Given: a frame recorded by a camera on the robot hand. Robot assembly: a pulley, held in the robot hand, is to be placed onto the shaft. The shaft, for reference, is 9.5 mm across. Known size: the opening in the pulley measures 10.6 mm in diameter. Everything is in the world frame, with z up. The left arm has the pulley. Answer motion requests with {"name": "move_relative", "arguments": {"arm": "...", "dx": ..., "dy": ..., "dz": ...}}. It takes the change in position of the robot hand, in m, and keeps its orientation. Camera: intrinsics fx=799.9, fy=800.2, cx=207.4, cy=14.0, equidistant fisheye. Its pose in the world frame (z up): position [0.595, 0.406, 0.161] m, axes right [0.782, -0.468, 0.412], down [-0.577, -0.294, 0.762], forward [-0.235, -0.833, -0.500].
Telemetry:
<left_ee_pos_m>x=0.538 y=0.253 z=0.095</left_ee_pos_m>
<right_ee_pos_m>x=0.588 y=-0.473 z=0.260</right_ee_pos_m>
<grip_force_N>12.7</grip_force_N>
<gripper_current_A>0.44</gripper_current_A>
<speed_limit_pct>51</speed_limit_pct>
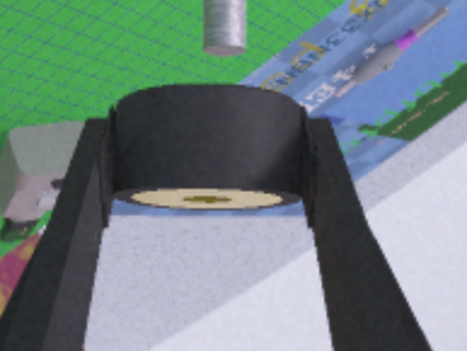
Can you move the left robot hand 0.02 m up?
{"name": "move_relative", "arguments": {"arm": "left", "dx": 0.000, "dy": 0.000, "dz": 0.020}}
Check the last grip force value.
12.7 N
